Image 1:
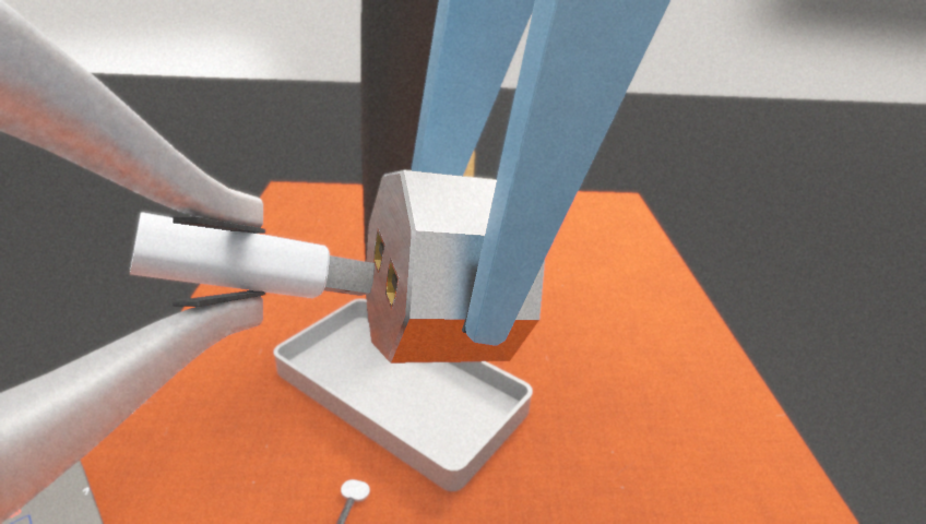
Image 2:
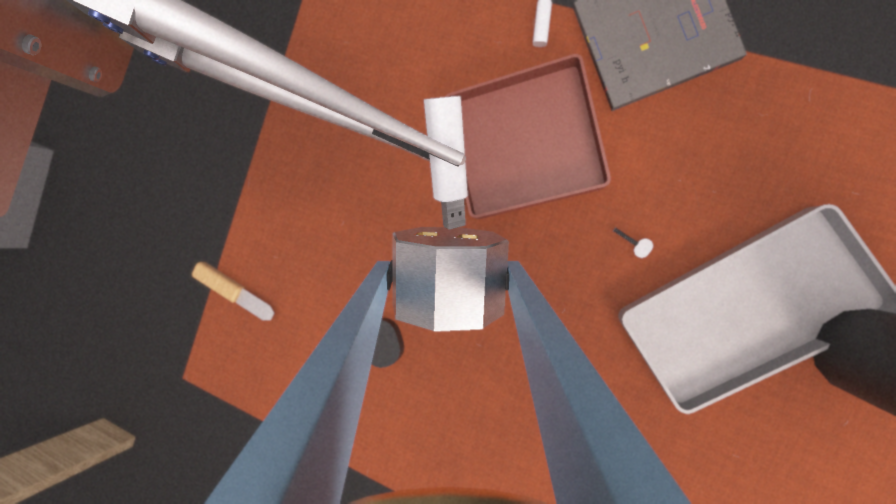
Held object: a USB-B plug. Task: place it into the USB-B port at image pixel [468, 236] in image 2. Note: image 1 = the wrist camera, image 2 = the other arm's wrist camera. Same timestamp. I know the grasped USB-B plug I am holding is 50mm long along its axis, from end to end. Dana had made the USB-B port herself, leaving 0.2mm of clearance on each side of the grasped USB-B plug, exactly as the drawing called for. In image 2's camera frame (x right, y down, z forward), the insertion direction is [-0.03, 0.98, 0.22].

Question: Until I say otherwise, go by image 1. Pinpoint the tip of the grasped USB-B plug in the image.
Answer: [367, 280]
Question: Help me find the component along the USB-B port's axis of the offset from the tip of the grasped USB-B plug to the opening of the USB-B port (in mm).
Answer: 3 mm
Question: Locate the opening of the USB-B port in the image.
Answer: [378, 251]
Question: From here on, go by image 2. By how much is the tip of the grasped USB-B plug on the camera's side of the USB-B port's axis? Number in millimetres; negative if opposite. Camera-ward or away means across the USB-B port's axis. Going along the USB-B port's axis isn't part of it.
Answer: -6
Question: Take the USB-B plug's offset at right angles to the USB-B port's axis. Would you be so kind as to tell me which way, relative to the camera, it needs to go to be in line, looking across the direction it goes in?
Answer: Toward the camera
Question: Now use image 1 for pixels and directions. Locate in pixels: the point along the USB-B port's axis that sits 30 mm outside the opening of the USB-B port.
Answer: [254, 245]
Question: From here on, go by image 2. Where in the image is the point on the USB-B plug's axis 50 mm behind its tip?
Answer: [442, 98]
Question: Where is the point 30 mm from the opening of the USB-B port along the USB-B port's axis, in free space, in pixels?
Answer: [471, 161]
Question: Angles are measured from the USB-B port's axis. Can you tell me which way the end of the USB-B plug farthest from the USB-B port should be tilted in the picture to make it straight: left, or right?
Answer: Right
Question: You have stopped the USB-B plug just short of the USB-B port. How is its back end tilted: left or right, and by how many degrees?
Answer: Left, 6°
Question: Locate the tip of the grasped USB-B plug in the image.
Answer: [453, 225]
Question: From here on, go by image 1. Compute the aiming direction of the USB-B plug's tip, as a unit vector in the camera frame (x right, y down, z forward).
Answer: [0.85, 0.16, 0.50]
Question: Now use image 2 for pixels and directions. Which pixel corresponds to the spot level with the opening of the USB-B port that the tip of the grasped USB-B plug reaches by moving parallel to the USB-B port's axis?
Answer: [452, 233]
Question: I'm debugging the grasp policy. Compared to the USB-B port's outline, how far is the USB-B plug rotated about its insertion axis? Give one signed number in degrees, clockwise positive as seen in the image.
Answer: -39°
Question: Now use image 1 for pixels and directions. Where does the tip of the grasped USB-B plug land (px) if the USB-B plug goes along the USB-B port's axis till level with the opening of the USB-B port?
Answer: [381, 280]
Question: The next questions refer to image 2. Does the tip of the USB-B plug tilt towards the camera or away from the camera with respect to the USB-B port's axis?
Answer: Away
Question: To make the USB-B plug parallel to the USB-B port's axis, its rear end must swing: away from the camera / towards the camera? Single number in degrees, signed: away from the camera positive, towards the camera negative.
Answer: +9
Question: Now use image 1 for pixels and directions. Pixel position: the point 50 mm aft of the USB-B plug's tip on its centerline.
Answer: [137, 244]
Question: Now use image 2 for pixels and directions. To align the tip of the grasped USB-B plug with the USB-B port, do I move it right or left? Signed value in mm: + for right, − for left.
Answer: +6
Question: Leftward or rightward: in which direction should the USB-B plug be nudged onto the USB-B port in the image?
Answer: Rightward
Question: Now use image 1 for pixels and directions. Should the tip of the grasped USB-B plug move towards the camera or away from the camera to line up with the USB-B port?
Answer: Away
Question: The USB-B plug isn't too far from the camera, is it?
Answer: No, it isn't.
